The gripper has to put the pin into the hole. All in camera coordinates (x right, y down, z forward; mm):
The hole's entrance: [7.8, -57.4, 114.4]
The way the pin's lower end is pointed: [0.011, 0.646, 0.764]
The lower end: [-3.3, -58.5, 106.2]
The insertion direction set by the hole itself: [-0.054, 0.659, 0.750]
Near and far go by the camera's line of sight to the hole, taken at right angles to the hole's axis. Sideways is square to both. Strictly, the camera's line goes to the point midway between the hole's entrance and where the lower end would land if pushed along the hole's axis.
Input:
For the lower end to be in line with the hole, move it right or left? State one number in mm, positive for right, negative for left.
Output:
11.3

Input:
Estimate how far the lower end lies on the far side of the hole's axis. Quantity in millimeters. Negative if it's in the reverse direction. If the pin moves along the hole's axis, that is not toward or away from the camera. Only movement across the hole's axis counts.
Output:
-5.0

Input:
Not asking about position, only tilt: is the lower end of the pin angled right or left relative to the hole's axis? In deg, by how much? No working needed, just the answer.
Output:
Right, 4°

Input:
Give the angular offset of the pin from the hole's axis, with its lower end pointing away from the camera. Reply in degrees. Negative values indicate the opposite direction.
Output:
1
